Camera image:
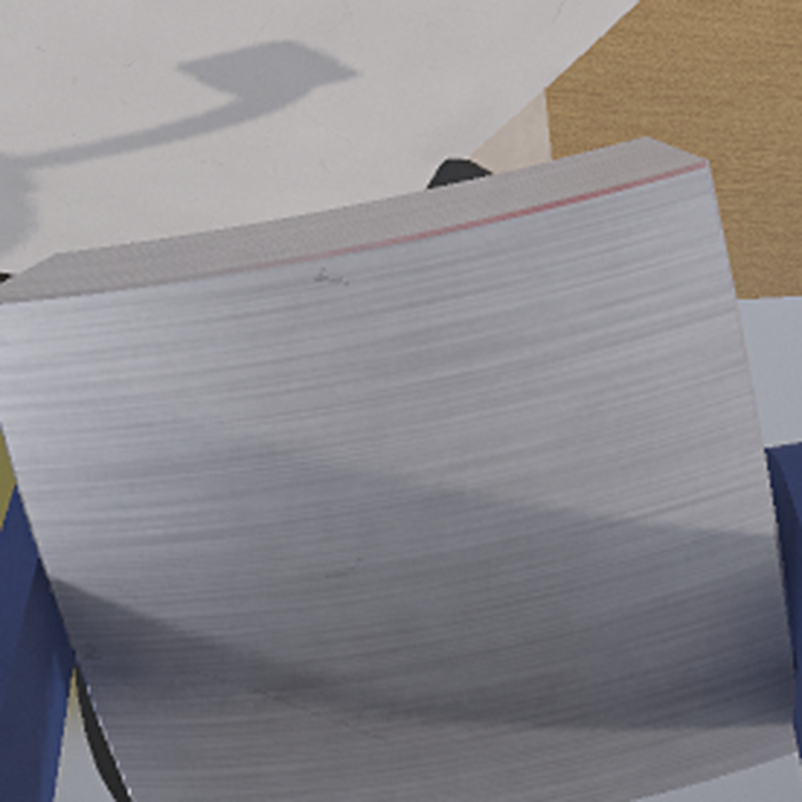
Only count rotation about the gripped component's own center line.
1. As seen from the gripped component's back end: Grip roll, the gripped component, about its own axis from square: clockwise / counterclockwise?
counterclockwise
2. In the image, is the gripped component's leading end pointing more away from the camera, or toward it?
away
